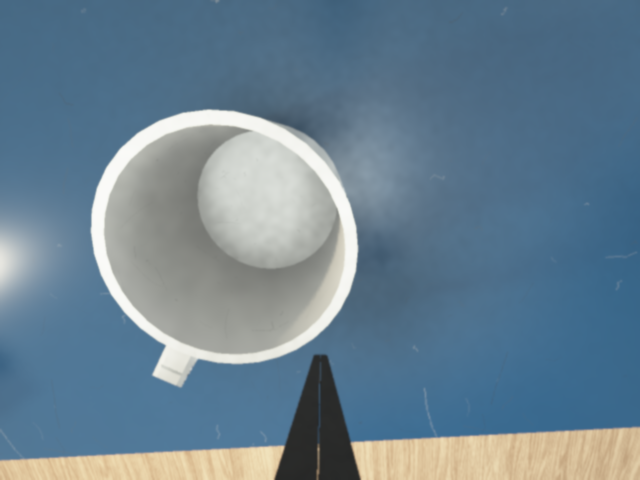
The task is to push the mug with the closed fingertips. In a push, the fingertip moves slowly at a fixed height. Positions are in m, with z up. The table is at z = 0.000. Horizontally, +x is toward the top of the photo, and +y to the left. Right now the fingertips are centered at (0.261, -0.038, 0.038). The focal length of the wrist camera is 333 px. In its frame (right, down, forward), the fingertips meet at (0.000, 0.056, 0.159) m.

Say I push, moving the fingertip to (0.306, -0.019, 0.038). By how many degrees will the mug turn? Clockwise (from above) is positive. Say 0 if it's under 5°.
0
